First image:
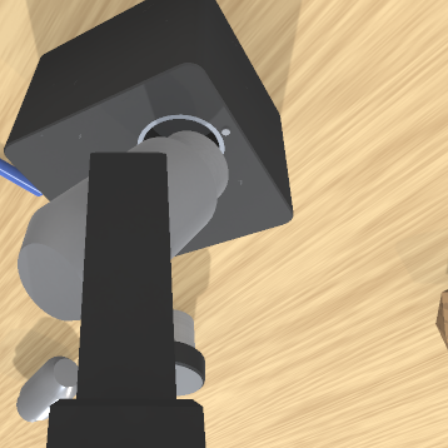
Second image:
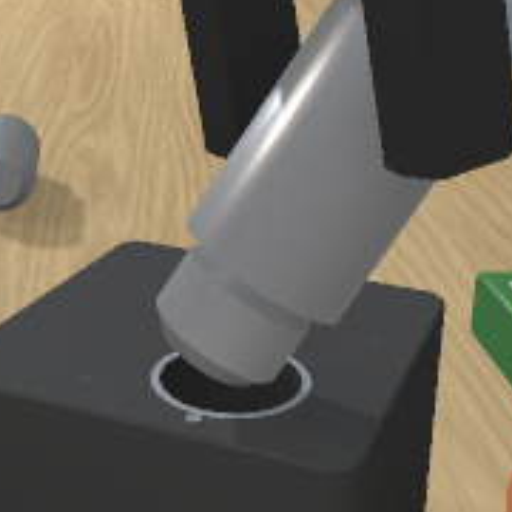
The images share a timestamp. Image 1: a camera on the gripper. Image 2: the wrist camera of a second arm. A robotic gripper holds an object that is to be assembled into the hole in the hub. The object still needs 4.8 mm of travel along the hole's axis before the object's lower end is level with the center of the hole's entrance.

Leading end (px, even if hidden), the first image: (198, 162)
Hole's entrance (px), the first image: (180, 148)
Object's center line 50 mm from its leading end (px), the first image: (69, 266)
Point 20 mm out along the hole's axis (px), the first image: (176, 207)
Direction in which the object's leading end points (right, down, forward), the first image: [0.55, -0.38, 0.75]
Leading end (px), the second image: (205, 354)
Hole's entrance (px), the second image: (231, 378)
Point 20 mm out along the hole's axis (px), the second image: (236, 240)
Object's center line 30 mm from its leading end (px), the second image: (331, 168)
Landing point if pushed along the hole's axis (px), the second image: (204, 386)
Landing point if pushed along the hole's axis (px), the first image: (198, 149)
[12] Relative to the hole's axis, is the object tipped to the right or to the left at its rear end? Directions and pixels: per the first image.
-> Left
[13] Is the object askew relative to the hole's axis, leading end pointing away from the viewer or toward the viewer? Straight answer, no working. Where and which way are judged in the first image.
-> Away
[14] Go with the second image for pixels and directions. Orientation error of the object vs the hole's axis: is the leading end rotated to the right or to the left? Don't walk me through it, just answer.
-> Left
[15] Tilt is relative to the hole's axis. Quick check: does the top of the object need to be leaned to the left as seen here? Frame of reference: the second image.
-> Yes.
